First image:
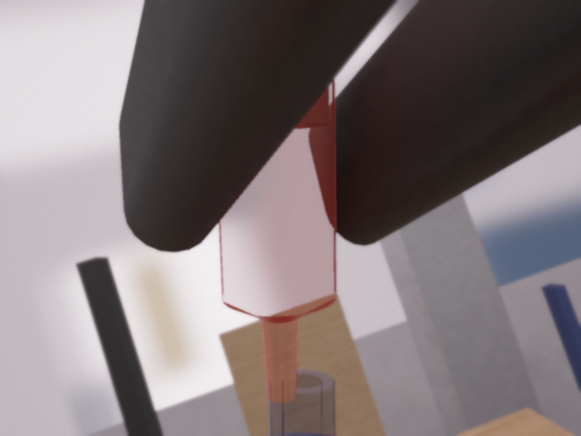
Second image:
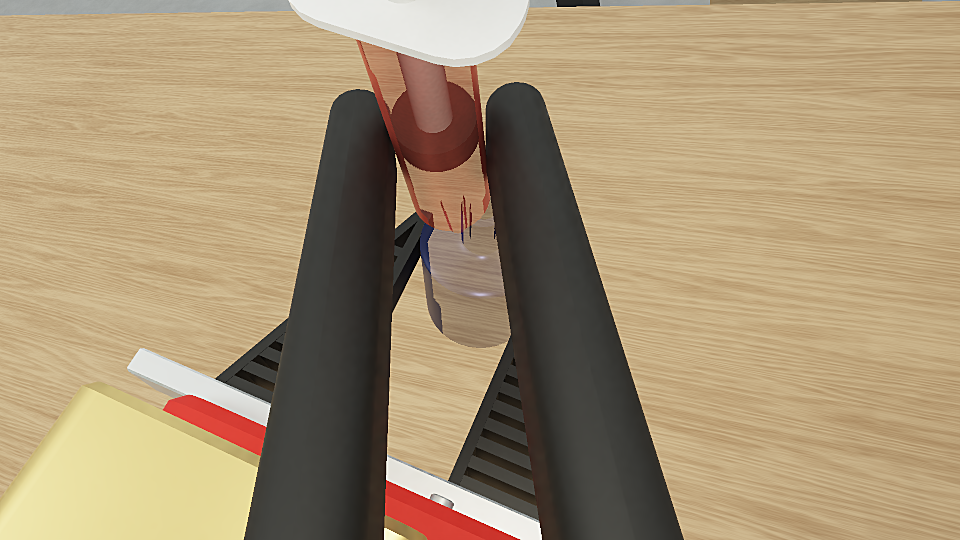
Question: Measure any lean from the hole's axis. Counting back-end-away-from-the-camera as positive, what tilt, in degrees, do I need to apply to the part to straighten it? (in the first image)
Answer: 9 degrees
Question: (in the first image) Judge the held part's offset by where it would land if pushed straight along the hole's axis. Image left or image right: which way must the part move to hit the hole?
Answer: Image right
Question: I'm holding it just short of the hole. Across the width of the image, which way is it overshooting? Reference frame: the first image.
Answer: To the left.
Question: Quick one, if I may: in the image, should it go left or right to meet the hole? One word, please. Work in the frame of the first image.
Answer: right
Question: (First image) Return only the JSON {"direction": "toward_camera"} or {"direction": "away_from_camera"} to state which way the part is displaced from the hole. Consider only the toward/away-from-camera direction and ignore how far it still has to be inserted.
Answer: {"direction": "toward_camera"}
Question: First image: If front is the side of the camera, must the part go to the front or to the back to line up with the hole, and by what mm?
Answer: To the back, 7.0 mm.
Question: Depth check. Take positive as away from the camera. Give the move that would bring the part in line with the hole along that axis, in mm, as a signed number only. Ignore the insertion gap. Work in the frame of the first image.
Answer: +7.0
